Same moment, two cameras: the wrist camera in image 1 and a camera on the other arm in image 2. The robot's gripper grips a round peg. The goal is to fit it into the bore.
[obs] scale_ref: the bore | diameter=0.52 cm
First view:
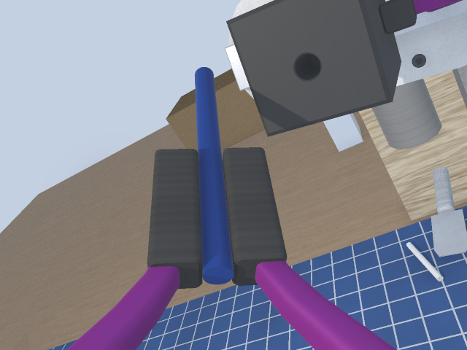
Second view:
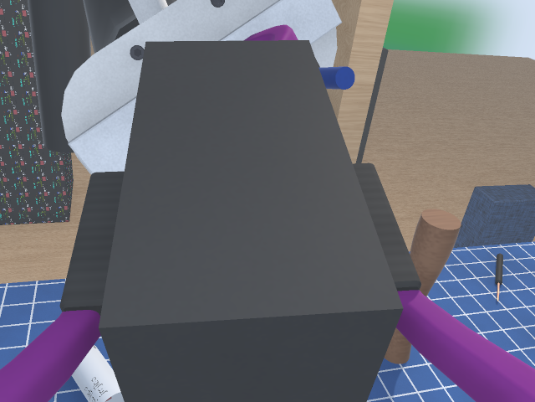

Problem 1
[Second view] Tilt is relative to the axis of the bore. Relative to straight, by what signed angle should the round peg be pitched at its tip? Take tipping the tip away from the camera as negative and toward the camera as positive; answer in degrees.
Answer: -25°
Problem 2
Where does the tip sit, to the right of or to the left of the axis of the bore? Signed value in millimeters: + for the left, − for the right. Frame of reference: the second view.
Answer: -22.4
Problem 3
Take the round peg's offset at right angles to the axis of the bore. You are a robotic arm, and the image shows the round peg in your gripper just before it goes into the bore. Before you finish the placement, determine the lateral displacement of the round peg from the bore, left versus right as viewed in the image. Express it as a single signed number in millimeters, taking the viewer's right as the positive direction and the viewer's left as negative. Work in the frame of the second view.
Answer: +22.4 mm
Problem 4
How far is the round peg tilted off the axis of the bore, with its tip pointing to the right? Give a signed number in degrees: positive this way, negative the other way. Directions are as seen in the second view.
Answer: 22
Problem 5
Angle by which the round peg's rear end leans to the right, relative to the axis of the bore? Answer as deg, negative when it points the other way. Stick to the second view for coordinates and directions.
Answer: -22
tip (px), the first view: (204, 75)
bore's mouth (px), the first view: (307, 67)
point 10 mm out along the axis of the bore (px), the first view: (295, 76)
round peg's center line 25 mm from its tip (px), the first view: (209, 149)
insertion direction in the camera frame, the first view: [0.36, -0.37, 0.86]
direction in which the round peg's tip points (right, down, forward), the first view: [-0.09, -0.68, 0.72]
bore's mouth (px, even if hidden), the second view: (229, 111)
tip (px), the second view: (345, 78)
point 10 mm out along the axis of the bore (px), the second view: (227, 83)
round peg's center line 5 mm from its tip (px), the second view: (332, 78)
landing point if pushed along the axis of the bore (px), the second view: (347, 82)
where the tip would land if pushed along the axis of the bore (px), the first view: (207, 74)
